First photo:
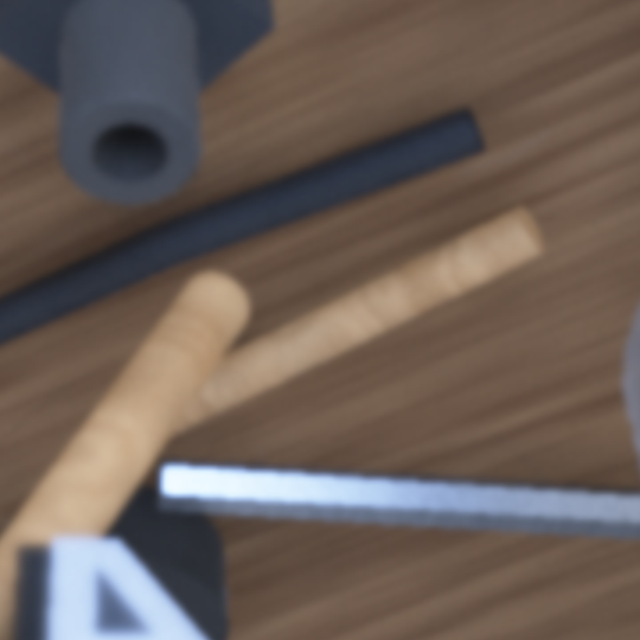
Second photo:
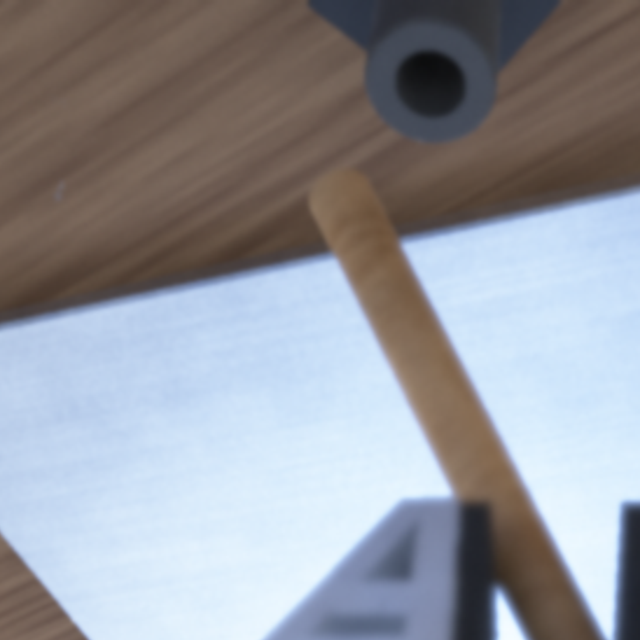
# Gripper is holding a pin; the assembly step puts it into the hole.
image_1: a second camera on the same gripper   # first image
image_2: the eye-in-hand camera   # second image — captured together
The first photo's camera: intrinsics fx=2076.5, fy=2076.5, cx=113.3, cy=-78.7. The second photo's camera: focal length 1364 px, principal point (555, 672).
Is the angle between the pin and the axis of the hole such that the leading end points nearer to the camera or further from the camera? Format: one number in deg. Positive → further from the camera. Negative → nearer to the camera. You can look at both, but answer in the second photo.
-5
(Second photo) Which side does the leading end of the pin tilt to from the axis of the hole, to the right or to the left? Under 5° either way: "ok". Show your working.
Leading end at (339, 195)
30 mm back along its center line: (474, 460)
If it were straight, that would be at (300, 438)
The difference has a component of 177.0 px to the right
At about 13.6 px/mm, that's 177.0 / 13.6 = 13.0 mm
Its tail end leans asin(13.0 / 30) = 26° that way, so its leading end points to the left
Answer: left
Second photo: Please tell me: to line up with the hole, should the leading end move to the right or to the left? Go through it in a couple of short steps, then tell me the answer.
Leading end at (339, 195), hole at (430, 84)
Gap along the axis ≈ 17.8 mm
Pushed straight in, it lands at (358, 83)
Its miss has a component of 72.3 px to the left
Scale that way ≈ 10.9 px/mm
Offset = 72.3 / 10.9 = 6.6 mm
Answer: right
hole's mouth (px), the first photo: (130, 153)
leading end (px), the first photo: (217, 302)
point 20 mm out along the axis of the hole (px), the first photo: (131, 321)
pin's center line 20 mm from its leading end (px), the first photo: (114, 449)
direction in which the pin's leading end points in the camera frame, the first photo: [0.41, -0.37, 0.84]
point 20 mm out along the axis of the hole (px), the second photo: (417, 211)
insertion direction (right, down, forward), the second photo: [0.00, -0.80, 0.60]
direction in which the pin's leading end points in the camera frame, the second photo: [-0.41, -0.82, 0.41]
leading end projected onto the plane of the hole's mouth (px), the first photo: (208, 154)
